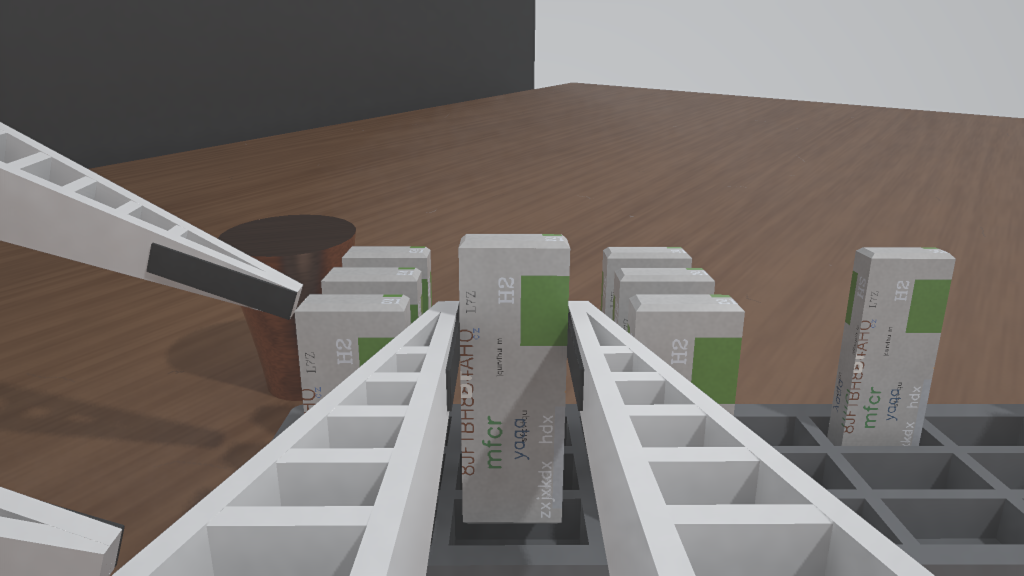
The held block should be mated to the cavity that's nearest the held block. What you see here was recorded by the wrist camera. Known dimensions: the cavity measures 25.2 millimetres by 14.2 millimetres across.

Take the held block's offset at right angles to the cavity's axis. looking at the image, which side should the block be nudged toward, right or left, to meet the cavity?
right

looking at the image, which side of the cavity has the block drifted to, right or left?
left
